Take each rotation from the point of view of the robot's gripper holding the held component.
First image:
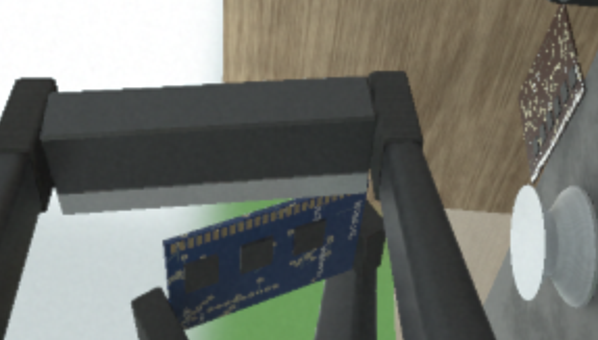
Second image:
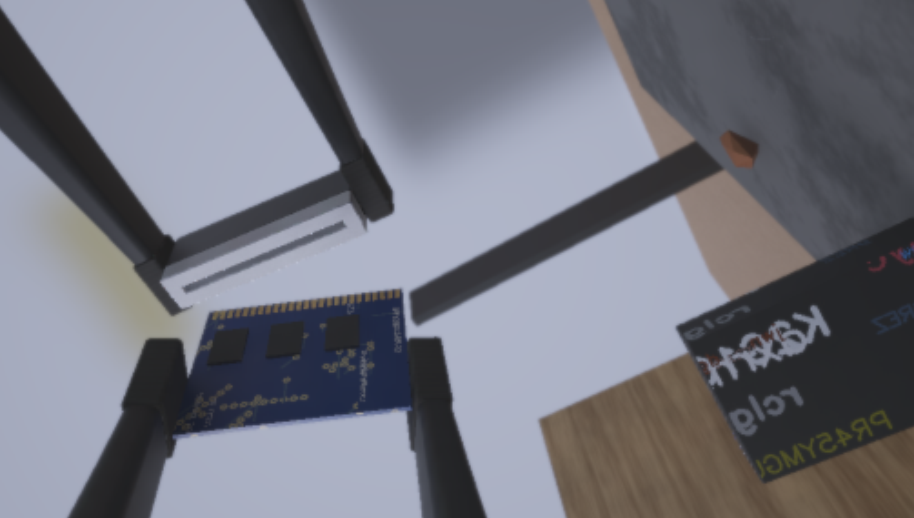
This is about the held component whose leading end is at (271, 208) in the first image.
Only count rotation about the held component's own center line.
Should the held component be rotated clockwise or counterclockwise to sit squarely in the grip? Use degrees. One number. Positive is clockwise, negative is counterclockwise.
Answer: +10

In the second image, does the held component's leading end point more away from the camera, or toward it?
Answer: away
